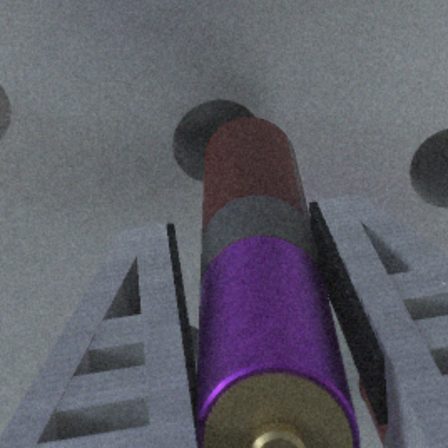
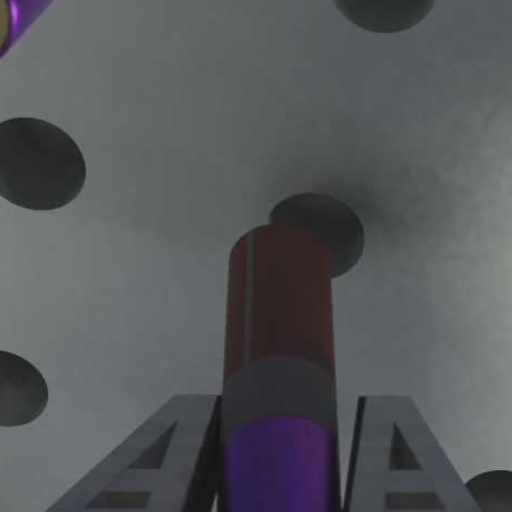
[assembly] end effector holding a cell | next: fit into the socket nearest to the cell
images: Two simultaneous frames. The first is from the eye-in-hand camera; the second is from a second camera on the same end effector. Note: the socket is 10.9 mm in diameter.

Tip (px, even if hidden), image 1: (249, 160)
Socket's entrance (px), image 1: (217, 142)
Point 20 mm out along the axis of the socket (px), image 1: (249, 248)
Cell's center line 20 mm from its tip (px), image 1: (258, 250)
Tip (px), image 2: (280, 260)
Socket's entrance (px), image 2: (314, 237)
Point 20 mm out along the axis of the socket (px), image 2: (287, 341)
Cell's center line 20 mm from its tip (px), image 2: (279, 395)
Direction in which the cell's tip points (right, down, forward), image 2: [-0.14, -0.60, 0.79]
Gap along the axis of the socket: 5.0 mm
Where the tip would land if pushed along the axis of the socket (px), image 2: (286, 237)
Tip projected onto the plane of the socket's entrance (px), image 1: (241, 138)
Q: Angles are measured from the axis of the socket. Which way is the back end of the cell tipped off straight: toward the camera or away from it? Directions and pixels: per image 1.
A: The back end is tipped toward the camera.
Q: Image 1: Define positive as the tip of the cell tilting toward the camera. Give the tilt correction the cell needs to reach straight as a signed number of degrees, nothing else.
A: 10
